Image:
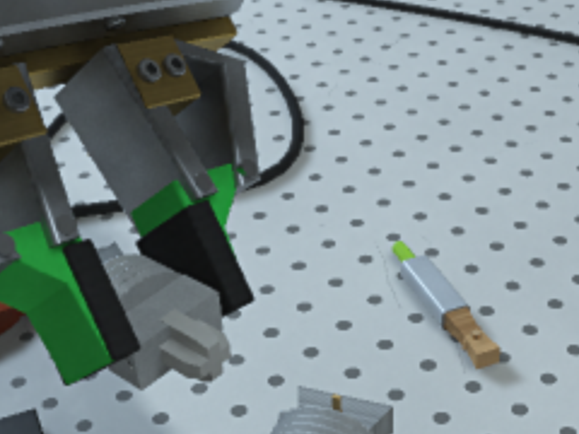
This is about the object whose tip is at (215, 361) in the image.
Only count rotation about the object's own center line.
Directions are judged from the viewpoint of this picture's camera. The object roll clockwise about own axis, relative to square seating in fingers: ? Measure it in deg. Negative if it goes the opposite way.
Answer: -14

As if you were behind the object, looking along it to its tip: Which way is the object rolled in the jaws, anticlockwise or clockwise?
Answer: Clockwise

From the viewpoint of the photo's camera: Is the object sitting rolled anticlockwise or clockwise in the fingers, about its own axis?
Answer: Anticlockwise

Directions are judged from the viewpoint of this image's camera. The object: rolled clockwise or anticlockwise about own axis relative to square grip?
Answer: Anticlockwise
